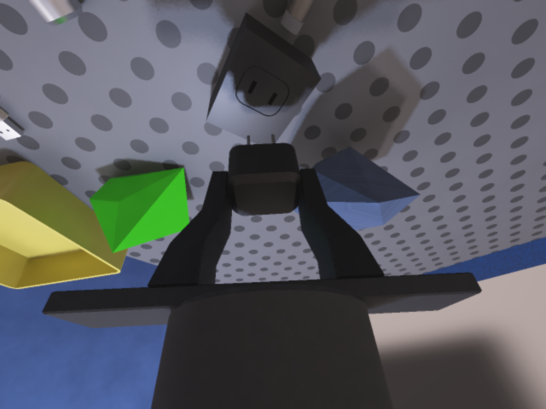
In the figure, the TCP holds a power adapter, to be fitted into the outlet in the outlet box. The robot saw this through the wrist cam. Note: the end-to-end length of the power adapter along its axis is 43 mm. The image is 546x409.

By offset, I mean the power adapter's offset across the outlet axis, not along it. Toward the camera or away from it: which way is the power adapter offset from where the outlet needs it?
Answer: Away

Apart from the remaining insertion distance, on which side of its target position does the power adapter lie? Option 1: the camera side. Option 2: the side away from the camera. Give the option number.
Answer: 2

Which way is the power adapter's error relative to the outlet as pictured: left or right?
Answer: Left

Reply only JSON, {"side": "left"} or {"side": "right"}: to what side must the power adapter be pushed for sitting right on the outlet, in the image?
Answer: {"side": "right"}

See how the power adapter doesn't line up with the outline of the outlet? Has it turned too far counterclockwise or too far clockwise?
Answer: counterclockwise
